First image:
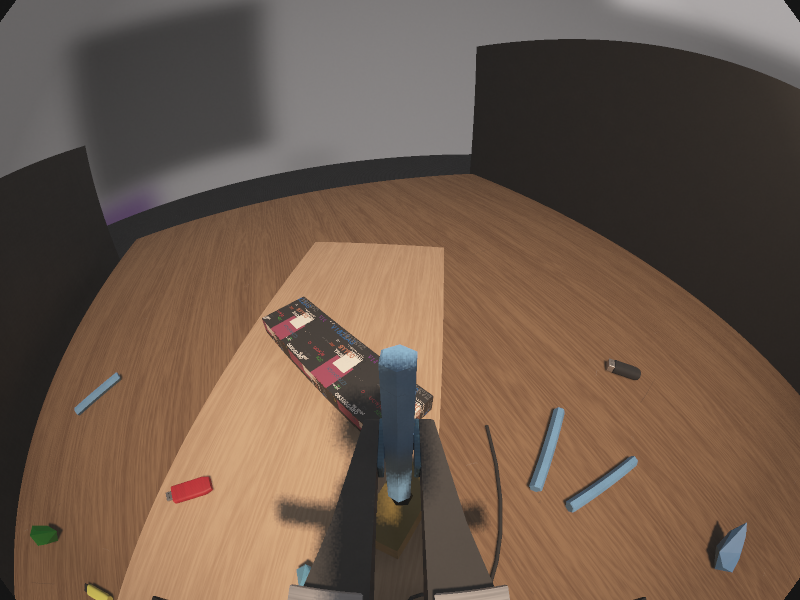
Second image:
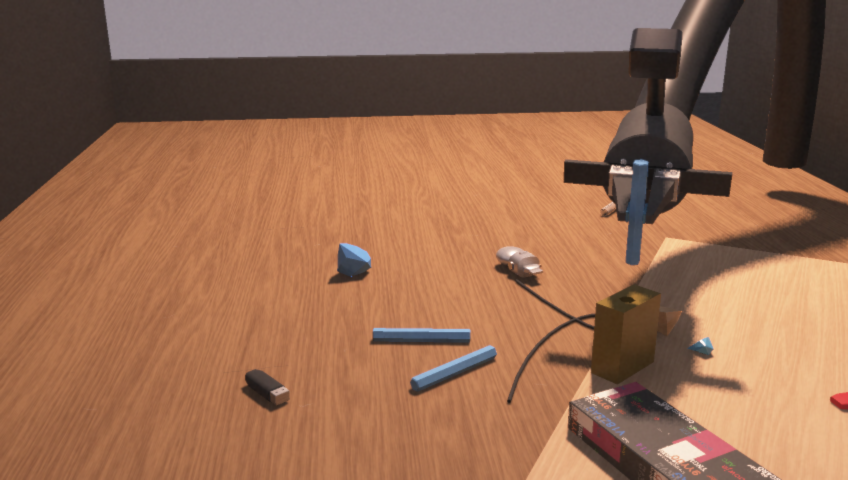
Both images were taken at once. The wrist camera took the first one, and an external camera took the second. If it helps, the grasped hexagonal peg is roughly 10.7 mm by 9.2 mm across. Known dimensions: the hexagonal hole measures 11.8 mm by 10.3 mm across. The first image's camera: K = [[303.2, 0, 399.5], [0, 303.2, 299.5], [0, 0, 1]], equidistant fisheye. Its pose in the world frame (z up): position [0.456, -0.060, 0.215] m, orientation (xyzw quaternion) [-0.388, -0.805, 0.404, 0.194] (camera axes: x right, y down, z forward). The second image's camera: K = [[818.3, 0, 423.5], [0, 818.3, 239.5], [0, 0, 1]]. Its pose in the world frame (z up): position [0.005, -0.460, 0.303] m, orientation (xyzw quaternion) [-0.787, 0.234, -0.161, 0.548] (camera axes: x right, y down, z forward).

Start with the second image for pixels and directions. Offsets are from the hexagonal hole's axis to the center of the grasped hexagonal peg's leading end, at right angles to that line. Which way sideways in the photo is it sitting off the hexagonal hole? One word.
right

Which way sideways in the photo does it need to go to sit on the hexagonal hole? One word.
left

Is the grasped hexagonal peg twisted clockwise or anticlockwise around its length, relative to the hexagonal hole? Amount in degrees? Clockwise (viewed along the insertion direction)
Anticlockwise, 24°

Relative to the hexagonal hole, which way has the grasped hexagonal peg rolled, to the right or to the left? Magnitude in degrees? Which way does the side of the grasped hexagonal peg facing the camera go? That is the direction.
Right, 24°

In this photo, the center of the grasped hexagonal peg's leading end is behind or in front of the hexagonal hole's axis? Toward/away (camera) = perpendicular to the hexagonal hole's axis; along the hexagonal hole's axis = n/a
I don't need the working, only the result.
Behind

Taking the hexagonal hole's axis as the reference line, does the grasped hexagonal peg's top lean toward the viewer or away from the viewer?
Toward
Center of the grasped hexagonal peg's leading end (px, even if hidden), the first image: (399, 492)
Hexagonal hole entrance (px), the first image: (401, 496)
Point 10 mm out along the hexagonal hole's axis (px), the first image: (401, 490)
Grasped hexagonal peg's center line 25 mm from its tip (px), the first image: (399, 464)
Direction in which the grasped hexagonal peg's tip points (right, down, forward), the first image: [0.00, 0.88, 0.48]
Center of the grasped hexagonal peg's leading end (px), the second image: (632, 262)
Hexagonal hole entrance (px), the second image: (627, 299)
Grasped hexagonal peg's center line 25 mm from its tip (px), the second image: (635, 231)
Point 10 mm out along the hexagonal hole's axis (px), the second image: (628, 286)
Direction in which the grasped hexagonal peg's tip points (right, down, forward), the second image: [0.05, 0.88, 0.47]
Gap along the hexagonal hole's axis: 26.6 mm
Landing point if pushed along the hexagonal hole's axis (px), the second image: (629, 296)
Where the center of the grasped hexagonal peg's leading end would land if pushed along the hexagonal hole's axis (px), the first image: (399, 506)

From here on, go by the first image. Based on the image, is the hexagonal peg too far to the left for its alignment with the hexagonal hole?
Yes

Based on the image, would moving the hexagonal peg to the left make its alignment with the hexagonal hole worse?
Yes
